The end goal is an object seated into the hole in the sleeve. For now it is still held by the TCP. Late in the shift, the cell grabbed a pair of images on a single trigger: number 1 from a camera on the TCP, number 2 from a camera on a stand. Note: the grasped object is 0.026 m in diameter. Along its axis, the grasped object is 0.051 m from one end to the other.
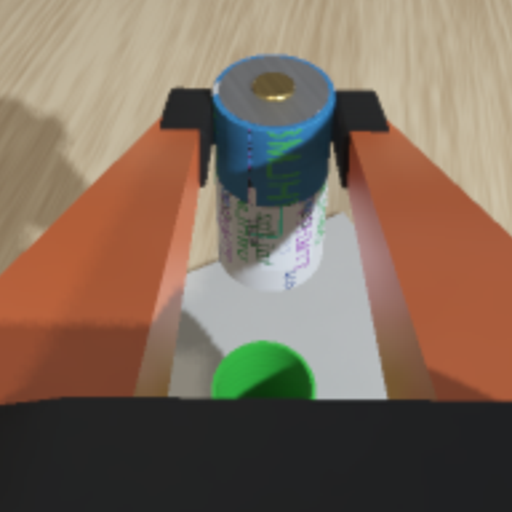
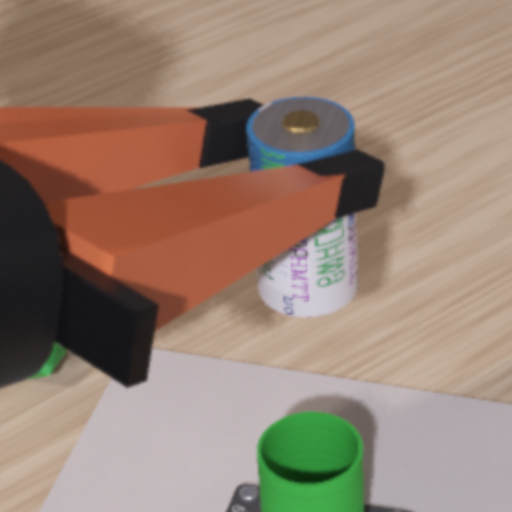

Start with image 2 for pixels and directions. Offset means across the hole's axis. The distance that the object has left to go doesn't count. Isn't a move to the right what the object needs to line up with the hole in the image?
No
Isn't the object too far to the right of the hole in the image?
Yes
